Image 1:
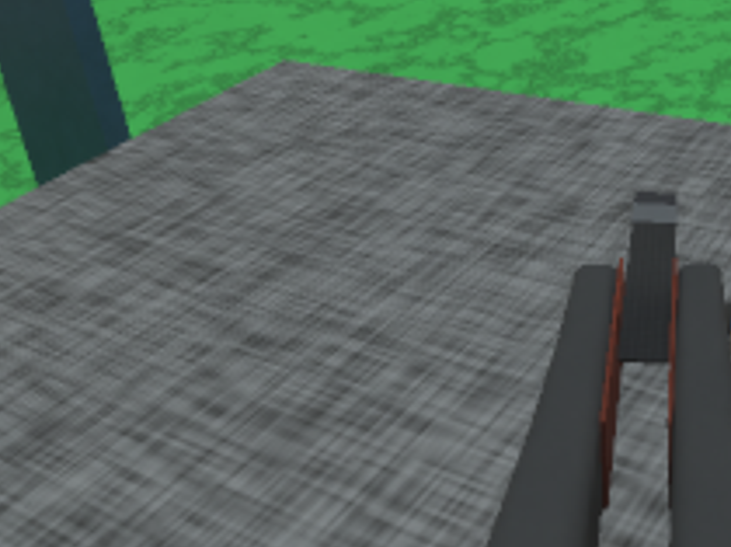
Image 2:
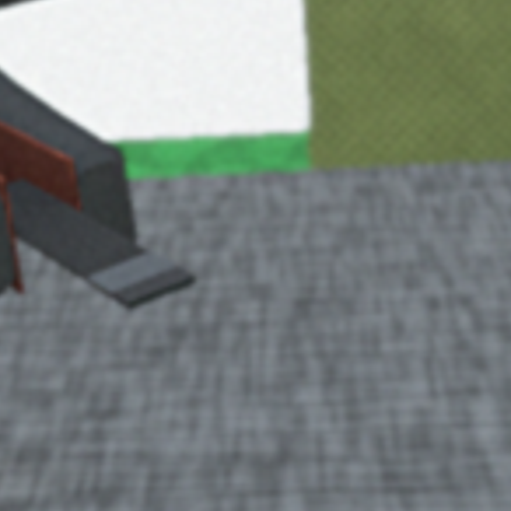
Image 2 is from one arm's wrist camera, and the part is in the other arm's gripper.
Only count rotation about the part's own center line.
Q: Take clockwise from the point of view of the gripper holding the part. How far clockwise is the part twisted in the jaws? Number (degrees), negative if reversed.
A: +4
